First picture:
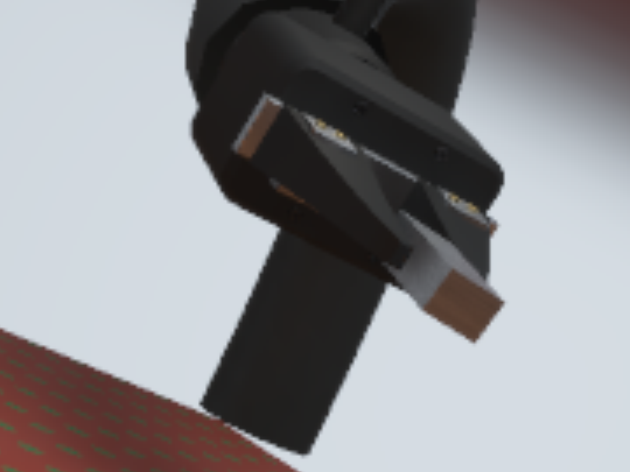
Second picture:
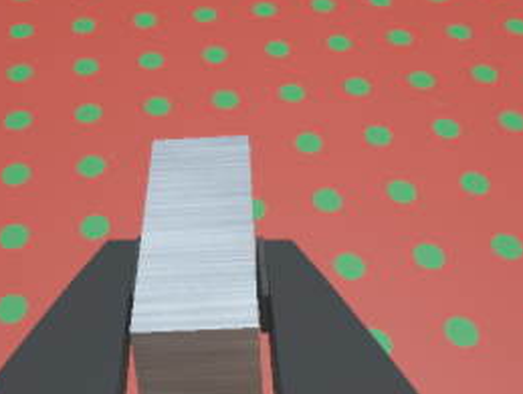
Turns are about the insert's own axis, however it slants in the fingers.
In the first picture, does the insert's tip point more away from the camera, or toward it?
toward
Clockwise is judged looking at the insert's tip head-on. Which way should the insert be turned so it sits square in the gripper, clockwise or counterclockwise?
counterclockwise
